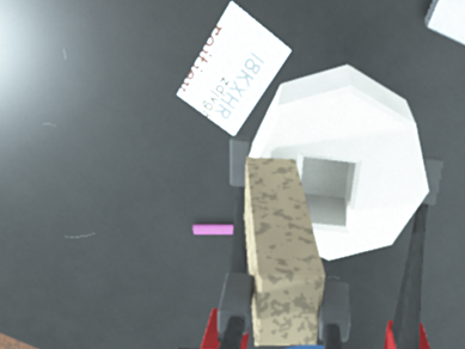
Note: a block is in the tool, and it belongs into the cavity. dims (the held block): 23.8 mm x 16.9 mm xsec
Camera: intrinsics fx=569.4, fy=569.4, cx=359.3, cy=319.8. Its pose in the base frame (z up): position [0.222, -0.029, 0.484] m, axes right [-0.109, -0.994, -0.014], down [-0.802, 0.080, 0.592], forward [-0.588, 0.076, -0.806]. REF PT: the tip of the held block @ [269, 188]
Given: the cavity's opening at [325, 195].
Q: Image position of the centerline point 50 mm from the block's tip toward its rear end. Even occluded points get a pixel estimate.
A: [281, 267]
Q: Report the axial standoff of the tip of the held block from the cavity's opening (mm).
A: 2 mm
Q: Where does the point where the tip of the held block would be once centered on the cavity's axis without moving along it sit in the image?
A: [325, 197]
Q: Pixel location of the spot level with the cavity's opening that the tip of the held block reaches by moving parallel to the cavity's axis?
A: [269, 186]
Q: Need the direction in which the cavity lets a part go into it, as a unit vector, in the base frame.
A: [0.02, 0.07, -1.00]
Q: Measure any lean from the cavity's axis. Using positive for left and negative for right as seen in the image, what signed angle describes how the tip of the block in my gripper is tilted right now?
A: 8°
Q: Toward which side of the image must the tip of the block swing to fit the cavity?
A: Right
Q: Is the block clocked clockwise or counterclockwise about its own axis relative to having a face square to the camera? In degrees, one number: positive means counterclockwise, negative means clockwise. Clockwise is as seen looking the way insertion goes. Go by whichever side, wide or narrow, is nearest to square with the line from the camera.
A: -11
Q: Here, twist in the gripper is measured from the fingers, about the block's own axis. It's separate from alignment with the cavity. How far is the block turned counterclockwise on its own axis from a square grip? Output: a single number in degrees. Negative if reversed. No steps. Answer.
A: 0
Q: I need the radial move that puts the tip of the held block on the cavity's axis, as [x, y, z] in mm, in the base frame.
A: [-6.1, -19.5, -1.5]
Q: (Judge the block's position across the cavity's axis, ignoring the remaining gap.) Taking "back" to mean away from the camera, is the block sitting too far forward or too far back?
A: too far forward
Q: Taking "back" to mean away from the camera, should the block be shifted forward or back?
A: back
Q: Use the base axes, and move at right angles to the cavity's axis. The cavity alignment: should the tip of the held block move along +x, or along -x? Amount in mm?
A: -x, 6 mm
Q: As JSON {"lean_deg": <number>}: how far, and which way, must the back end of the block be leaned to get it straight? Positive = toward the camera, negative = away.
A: {"lean_deg": 2}
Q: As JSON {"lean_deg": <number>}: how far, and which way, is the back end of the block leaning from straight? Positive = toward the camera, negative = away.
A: {"lean_deg": -2}
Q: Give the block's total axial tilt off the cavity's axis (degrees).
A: 8°
